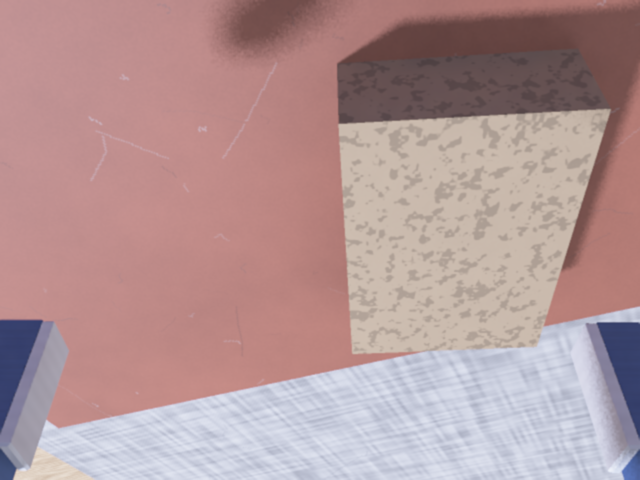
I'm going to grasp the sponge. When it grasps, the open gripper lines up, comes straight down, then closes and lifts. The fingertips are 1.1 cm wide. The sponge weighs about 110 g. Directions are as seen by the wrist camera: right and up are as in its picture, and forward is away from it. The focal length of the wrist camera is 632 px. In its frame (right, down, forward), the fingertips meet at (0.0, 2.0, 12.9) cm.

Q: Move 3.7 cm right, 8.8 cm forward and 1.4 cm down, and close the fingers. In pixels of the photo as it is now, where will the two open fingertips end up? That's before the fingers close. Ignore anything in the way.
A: (274, 337) and (580, 338)

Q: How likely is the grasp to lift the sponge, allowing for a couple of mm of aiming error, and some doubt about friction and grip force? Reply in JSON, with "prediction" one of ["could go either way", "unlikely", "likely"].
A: {"prediction": "unlikely"}

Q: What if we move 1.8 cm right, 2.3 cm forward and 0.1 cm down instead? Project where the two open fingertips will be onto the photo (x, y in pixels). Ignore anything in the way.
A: (176, 324) and (612, 326)

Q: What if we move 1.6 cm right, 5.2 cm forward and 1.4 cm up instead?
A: (190, 258) and (557, 260)

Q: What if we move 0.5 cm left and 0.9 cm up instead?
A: (38, 289) and (552, 292)
